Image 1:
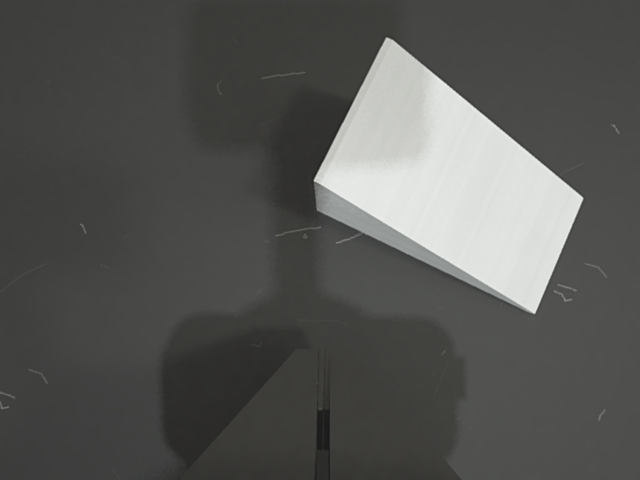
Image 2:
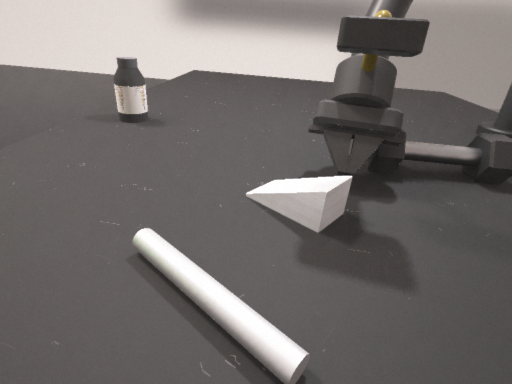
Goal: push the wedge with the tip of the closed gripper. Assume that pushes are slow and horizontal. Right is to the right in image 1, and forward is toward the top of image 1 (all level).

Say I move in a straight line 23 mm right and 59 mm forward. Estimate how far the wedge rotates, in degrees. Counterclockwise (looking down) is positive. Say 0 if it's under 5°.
-15

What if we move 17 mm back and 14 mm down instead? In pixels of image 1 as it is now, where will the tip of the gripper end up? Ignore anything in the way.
(324, 410)
